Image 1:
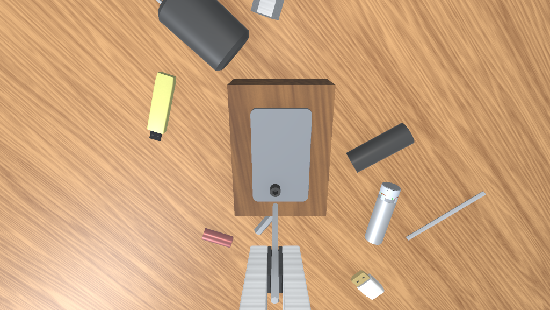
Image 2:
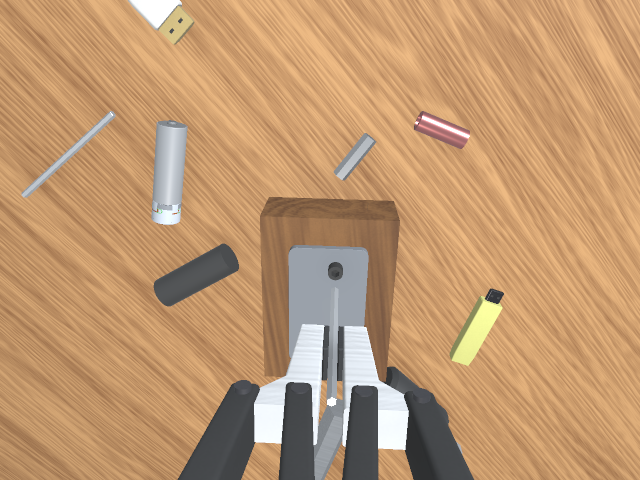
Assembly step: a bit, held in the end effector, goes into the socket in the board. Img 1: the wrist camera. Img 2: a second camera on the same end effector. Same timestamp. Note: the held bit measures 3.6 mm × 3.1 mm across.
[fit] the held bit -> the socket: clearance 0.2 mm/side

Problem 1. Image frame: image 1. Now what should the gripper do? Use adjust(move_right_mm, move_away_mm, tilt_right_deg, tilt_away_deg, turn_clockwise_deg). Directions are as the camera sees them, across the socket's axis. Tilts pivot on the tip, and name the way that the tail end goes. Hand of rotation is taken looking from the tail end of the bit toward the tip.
adjust(0.0, 0.0, 0, 0, 0)
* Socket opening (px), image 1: [275, 192]
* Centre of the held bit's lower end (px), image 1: [275, 205]
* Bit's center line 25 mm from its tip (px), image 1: [275, 230]
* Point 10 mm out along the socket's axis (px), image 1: [275, 200]
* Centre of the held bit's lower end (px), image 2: [334, 290]
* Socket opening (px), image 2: [335, 273]
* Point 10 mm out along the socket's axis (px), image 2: [335, 283]
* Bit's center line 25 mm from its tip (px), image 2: [333, 321]
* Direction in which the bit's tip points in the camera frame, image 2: [0.04, -0.38, 0.92]
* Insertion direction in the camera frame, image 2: [0.05, -0.38, 0.92]
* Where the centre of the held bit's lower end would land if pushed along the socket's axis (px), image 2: [335, 273]
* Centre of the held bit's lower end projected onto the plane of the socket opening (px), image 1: [275, 192]
